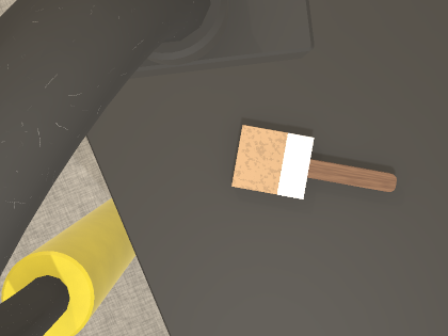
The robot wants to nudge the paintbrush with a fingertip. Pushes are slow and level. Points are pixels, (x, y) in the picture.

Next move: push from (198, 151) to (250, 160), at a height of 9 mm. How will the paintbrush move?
It slides along with almost no turn.

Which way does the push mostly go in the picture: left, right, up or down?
right
